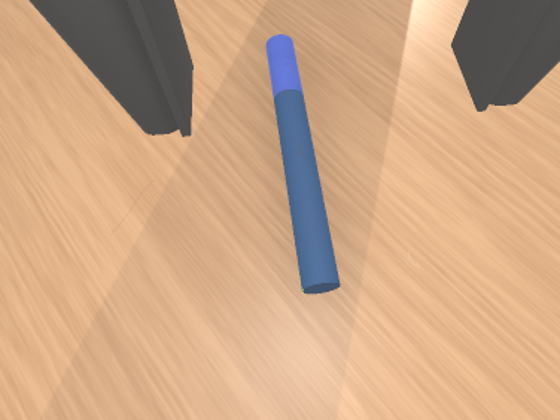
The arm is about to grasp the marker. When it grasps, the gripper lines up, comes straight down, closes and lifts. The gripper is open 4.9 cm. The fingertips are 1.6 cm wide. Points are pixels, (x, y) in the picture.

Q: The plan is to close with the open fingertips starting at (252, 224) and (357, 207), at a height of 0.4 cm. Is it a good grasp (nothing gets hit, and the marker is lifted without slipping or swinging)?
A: Yes
